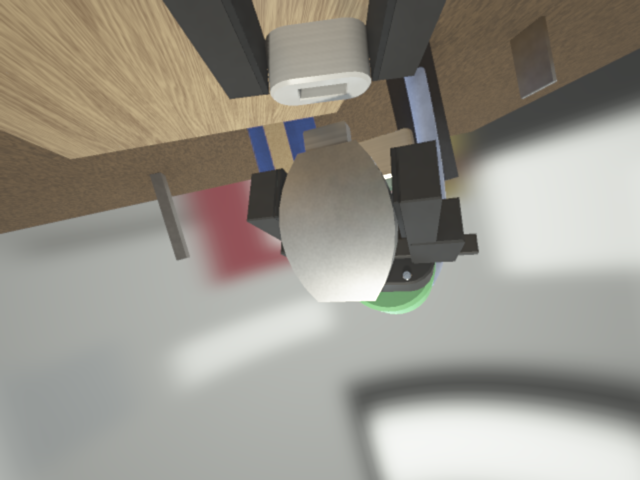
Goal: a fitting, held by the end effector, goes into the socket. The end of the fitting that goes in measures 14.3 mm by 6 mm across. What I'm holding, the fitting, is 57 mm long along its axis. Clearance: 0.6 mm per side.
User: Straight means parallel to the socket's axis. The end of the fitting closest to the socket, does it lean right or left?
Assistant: It leans left.

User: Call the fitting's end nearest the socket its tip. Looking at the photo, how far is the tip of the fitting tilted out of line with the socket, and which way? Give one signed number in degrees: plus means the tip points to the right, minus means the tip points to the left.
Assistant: -2°

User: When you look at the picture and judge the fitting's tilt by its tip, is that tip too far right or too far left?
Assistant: The tip is too far left.

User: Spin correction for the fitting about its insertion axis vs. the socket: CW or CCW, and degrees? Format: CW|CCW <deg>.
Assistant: CW 17
